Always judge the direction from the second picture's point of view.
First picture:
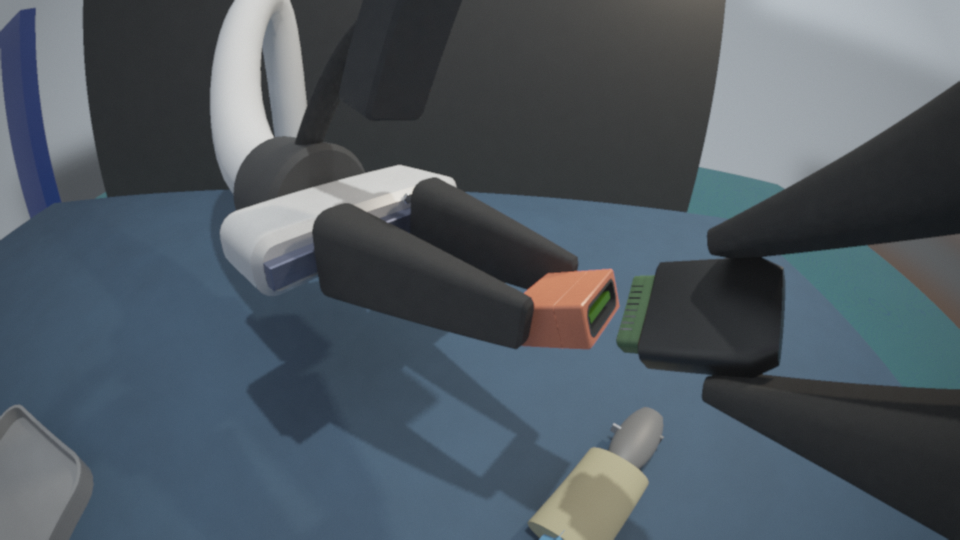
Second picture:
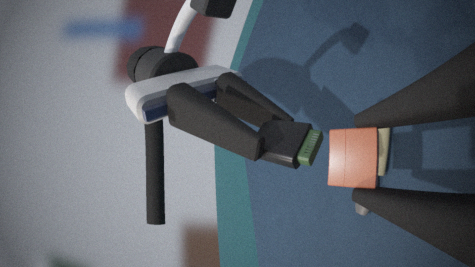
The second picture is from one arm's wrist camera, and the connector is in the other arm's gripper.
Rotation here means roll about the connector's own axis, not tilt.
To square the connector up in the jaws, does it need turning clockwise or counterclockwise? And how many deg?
27.8° clockwise
